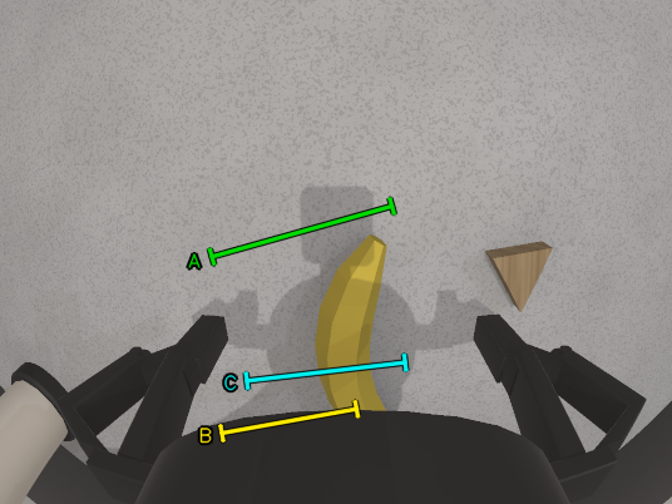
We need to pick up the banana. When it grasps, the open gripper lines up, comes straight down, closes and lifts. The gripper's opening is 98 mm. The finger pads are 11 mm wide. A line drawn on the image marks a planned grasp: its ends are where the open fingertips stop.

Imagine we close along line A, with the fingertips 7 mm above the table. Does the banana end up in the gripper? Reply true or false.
false
